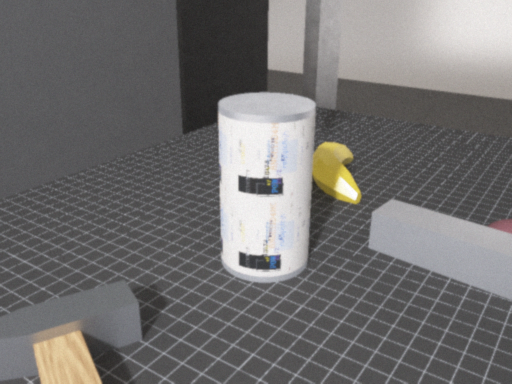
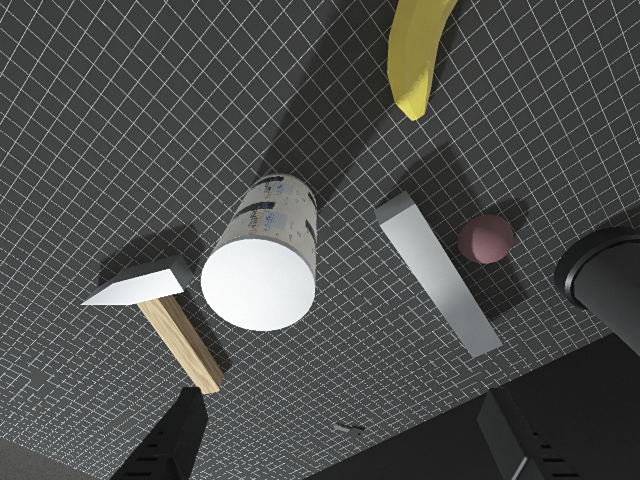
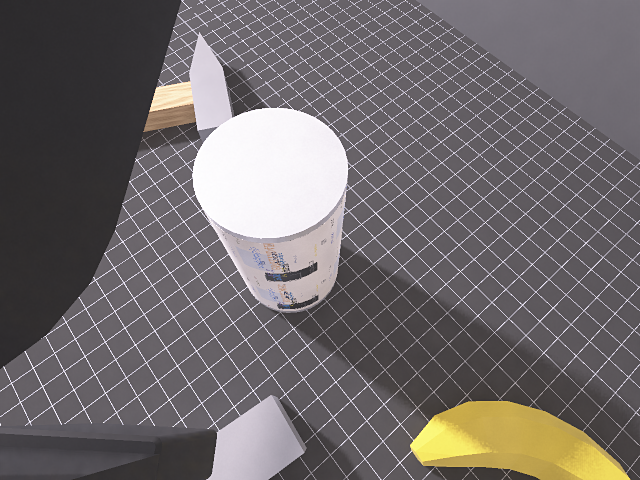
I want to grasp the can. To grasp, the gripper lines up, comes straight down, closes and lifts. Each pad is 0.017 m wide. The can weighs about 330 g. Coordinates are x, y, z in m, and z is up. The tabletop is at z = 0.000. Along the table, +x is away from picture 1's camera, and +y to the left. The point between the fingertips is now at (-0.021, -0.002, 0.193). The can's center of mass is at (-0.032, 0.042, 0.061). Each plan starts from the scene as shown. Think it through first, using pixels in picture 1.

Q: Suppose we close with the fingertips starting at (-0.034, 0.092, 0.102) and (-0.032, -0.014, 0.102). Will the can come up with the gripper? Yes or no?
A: Open fingertips: (194, 131) and (347, 131)
Their height above the table: 0.102 m
Way in: clear.
The fingers overlap it by 0.020 m from their tips.
Width at the pads: 0.066 m
Once gripped, the pads press on it head-on.
Weight: about 330 g
Center of mass: (265, 186), 0.001 m horizontally from the middle of where it's gripped
The pads can hold that.
Answer: Yes

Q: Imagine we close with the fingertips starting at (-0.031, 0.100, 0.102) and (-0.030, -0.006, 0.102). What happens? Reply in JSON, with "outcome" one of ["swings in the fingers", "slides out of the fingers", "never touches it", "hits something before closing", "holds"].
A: Open fingertips: (183, 130) and (334, 130)
Their height above the table: 0.102 m
Way in: clear.
The fingers overlap it by 0.020 m from their tips.
Width at the pads: 0.066 m
Once gripped, the pads press on it head-on.
Weight: about 330 g
Center of mass: (265, 186), 0.002 m horizontally from the middle of where it's gripped
The pads can hold that.
Answer: {"outcome": "holds"}

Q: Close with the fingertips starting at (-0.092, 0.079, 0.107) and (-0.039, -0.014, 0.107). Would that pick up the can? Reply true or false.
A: Open fingertips: (205, 151) and (348, 127)
Their height above the table: 0.107 m
Way in: clear.
The fingers overlap it by 0.015 m from their tips.
They meet a corner or a slope.
That's too steep for friction to hold.
Answer: false
